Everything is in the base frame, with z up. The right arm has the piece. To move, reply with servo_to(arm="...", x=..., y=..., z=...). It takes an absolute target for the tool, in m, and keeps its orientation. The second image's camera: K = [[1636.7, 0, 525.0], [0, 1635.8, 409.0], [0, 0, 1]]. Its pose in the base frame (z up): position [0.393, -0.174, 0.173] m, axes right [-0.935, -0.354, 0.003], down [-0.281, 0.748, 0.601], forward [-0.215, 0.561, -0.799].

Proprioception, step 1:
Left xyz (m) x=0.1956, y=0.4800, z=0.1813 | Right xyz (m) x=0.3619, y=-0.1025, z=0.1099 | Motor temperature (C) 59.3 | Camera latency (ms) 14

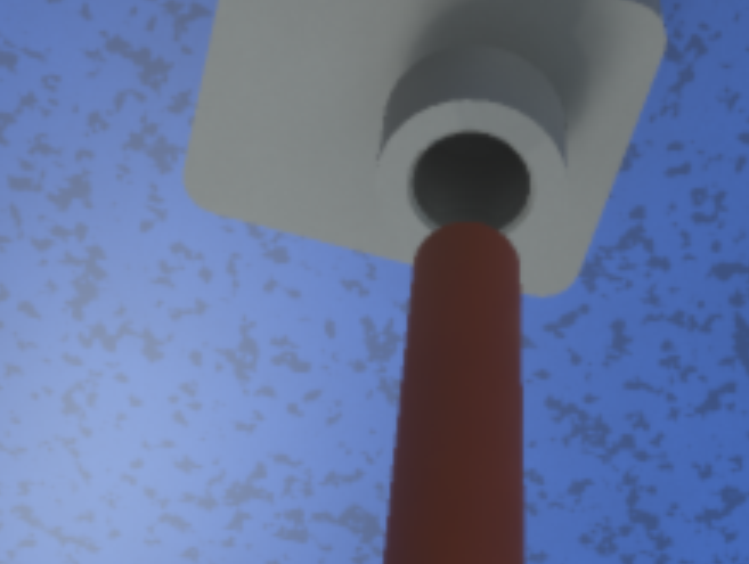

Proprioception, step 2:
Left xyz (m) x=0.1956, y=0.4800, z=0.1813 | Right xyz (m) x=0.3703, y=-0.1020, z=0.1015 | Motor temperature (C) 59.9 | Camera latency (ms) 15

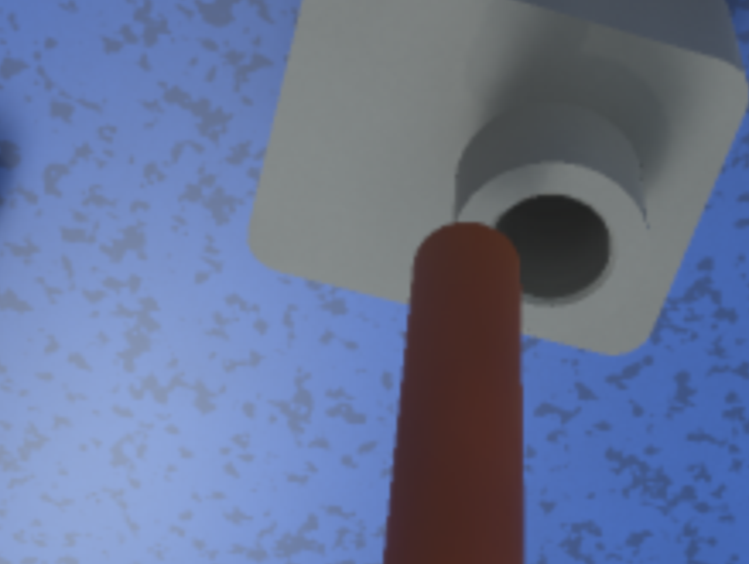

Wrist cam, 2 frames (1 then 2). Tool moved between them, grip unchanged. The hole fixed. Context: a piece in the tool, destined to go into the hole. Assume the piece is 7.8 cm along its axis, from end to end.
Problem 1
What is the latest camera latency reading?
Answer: 15 ms
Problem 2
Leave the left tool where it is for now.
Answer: servo_to(arm="left", x=0.1956, y=0.4800, z=0.1813)
